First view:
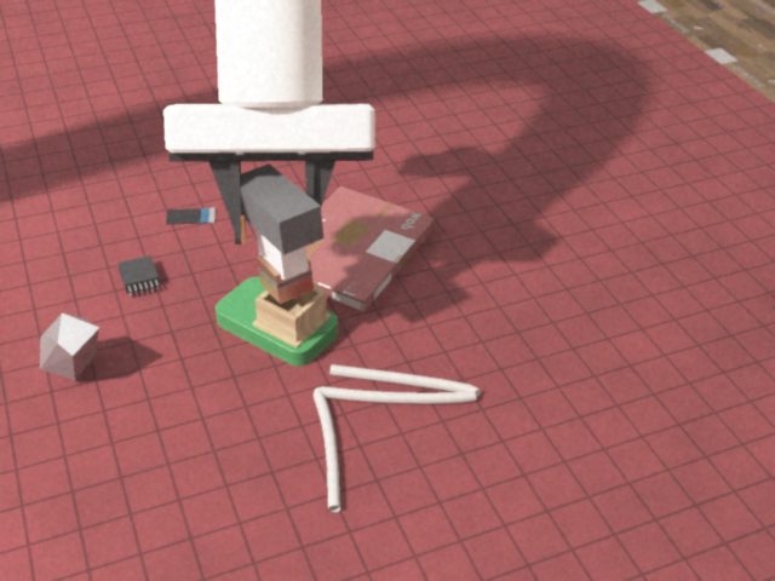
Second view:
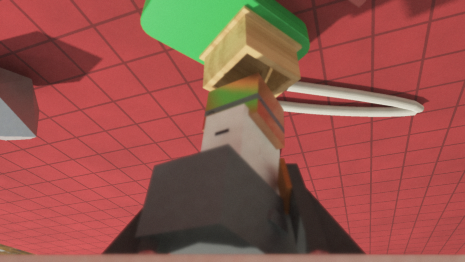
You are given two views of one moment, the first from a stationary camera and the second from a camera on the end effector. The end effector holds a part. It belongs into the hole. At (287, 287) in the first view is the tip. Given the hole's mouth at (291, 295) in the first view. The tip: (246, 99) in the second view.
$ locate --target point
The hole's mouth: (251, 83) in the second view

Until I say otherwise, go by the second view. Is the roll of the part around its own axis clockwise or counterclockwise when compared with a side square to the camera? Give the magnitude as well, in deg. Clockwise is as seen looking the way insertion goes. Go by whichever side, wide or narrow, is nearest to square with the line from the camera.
counterclockwise, 32°
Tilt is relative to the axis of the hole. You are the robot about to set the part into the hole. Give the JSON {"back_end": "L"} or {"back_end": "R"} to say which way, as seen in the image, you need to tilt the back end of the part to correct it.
{"back_end": "R"}
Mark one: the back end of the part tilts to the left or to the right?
left
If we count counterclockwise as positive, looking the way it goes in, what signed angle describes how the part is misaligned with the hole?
-21°
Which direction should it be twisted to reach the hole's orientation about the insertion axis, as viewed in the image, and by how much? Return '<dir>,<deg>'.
counterclockwise,21
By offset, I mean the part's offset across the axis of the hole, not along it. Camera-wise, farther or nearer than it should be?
Farther
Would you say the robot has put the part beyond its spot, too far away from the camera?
Yes
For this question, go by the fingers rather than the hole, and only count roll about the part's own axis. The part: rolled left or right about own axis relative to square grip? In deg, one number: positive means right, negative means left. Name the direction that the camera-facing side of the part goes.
-31
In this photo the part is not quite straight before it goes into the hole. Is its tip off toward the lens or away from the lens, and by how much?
Away from the lens, 4°
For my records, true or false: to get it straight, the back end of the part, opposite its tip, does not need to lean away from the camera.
False
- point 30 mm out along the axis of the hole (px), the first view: (289, 257)
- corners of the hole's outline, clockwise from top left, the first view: (263, 298), (287, 277), (318, 292), (294, 314)
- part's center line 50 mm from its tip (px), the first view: (277, 218)
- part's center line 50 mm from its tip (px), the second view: (239, 208)
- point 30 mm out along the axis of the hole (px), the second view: (253, 140)
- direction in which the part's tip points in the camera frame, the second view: [0.08, -0.78, 0.62]
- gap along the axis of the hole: 7.8 mm
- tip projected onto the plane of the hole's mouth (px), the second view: (246, 85)
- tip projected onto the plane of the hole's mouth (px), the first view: (287, 297)
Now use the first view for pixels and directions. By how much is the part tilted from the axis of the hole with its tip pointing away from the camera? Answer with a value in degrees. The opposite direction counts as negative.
-3
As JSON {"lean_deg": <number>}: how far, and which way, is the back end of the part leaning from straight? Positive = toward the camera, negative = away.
{"lean_deg": -3}
